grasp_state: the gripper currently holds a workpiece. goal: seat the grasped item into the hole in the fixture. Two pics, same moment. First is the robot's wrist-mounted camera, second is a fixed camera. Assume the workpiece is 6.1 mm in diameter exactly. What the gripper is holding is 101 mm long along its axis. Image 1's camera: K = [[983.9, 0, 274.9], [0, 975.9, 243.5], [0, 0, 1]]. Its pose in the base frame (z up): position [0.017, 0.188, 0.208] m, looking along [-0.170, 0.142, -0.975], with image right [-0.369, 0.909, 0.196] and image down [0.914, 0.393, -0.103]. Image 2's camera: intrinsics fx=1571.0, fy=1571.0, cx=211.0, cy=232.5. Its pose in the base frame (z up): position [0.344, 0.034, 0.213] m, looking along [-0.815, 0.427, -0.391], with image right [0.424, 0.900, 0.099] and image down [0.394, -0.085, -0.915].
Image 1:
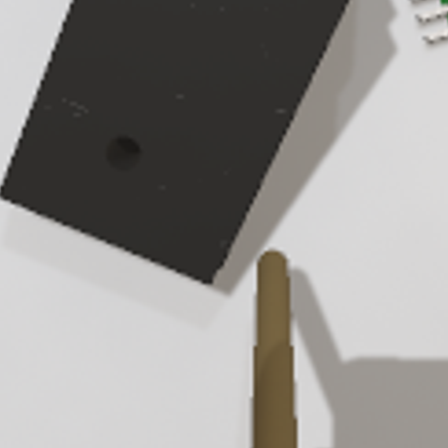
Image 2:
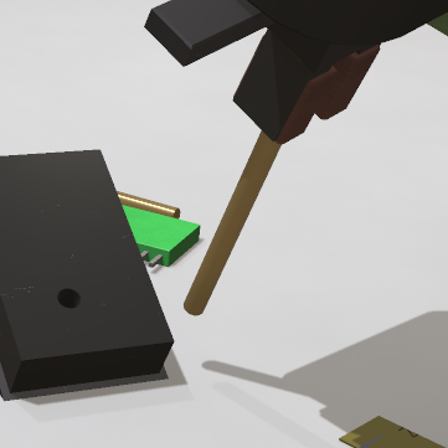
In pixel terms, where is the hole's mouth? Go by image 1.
x=123, y=153
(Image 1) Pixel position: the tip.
x=272, y=264
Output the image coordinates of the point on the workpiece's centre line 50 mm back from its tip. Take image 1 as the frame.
x=273, y=382
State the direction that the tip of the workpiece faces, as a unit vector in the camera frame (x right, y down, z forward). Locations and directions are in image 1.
[-0.01, -0.33, 0.94]
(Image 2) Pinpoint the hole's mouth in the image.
x=69, y=298
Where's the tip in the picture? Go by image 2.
x=193, y=306
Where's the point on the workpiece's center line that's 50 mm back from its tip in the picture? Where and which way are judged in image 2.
x=246, y=191
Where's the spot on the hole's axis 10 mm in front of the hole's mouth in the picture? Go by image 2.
x=77, y=276
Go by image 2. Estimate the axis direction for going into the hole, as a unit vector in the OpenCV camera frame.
[-0.29, 0.62, 0.73]
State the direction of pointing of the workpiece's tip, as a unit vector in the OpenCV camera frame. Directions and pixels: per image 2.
[-0.28, 0.63, 0.72]
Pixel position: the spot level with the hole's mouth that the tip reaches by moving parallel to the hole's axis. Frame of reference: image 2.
x=192, y=309
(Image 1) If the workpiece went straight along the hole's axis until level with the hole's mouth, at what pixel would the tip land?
x=272, y=262
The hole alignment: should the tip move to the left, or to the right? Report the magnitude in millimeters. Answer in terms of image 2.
Left, 32.9 mm
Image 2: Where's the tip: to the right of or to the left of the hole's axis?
Right
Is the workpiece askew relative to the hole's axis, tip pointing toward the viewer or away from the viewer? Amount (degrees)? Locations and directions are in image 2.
Toward, 1°
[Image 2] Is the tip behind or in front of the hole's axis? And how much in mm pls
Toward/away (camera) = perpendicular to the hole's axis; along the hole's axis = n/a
Behind, 13.8 mm
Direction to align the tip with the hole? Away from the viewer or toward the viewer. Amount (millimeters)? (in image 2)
Toward, 13.8 mm
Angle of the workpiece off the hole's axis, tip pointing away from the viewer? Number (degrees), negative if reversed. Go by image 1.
1
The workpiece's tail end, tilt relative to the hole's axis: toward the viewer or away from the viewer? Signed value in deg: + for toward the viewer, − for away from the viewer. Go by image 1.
1
